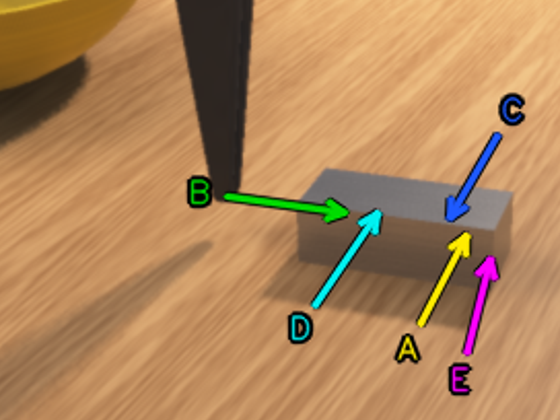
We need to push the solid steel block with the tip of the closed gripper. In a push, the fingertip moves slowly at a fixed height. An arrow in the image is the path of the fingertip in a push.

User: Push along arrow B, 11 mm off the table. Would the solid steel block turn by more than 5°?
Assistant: No.
